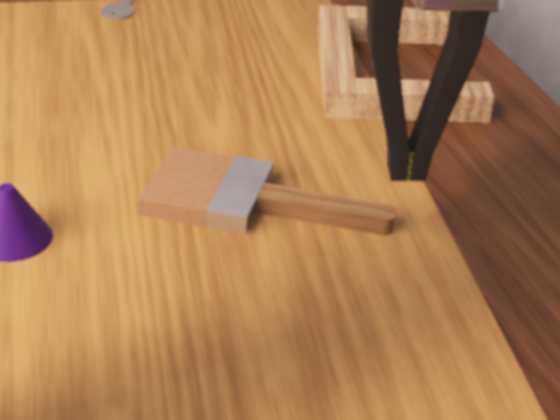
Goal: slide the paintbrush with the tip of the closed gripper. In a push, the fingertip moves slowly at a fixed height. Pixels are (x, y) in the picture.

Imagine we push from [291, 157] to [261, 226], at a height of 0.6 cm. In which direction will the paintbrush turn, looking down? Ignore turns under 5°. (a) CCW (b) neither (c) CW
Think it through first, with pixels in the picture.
In the picture, it goes mostly down.
The center of mass is at [244, 194].
The push's line passes right of the center of mass.
Pushing down, right of the center of mass, turns it clockwise.
Answer: c
